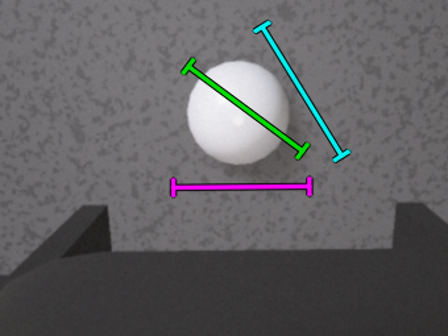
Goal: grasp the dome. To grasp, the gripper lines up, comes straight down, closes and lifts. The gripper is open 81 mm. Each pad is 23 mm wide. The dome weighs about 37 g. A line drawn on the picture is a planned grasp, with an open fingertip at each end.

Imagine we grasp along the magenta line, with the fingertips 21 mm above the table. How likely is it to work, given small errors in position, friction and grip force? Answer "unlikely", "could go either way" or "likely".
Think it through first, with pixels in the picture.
Open fingertips: (173, 187) and (309, 186)
Way in: clear.
Between the pads: nothing. They close 6 mm to the side of it.
Answer: unlikely
